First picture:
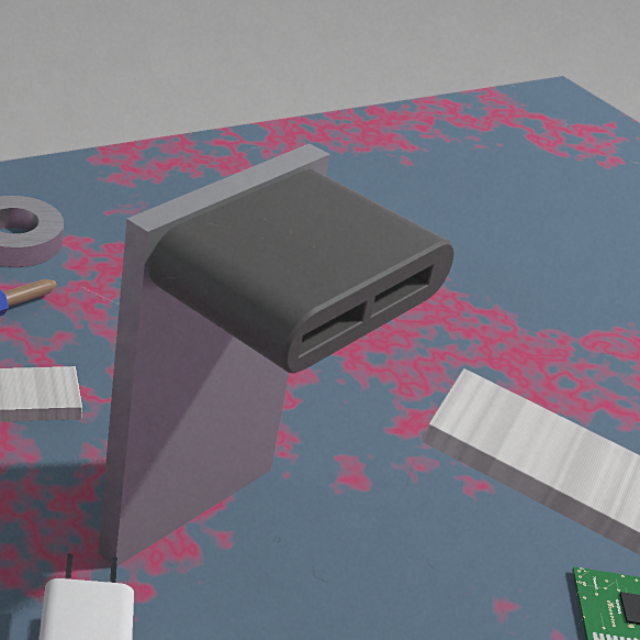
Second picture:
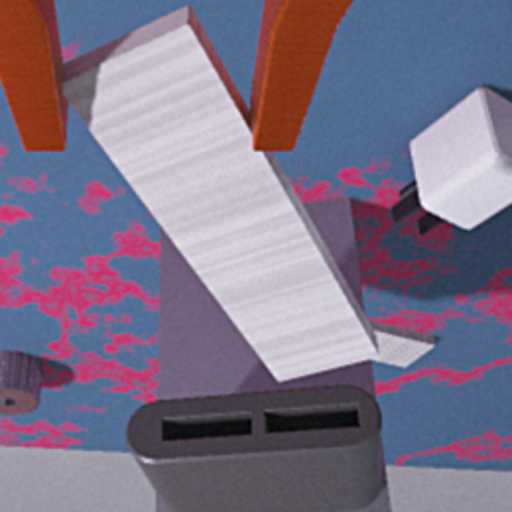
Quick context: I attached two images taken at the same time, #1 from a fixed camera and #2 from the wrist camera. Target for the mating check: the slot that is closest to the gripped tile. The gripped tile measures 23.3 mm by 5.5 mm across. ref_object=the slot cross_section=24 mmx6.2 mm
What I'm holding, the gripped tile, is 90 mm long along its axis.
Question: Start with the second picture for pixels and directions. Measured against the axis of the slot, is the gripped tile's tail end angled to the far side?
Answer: Yes

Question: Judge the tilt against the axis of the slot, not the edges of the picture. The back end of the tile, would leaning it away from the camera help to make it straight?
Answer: No

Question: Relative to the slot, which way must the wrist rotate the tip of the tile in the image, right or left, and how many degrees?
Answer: Left, 16.4 degrees

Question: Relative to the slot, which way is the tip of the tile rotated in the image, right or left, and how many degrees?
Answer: Right, 16.4 degrees

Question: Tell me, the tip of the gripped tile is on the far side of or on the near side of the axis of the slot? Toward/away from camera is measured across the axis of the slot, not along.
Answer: Near side

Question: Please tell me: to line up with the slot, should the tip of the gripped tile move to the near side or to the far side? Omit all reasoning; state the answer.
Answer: Far side
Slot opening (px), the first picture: (333, 328)
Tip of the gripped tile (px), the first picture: (442, 403)
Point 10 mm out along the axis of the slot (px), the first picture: (365, 348)
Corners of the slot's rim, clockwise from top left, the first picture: (303, 336), (366, 301), (362, 321), (299, 356)
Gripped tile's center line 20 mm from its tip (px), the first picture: (526, 446)
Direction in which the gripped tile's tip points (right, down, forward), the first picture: [-0.84, -0.44, 0.32]
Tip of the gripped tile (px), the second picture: (327, 359)
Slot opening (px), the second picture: (311, 418)
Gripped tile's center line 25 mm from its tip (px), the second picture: (284, 293)
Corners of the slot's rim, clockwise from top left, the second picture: (265, 411), (357, 403), (360, 425), (266, 432)
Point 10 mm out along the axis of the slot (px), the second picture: (309, 401)
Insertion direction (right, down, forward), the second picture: [0.22, 0.52, 0.83]
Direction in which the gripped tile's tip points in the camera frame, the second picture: [0.48, 0.57, 0.66]
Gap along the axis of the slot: 35.7 mm
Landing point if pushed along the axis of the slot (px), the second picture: (334, 425)
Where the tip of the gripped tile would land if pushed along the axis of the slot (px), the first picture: (320, 328)
